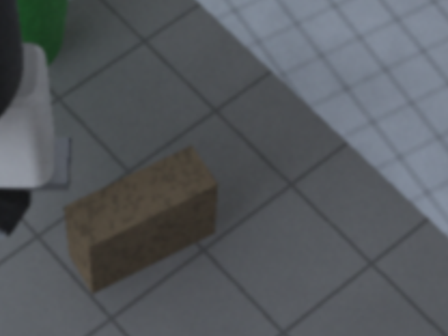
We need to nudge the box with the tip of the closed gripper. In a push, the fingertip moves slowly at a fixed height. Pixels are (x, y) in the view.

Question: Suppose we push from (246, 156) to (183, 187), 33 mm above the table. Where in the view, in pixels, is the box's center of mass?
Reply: (141, 220)

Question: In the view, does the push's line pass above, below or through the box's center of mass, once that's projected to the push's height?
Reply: Through it

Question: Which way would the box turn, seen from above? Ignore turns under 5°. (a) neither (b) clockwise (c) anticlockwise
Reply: a
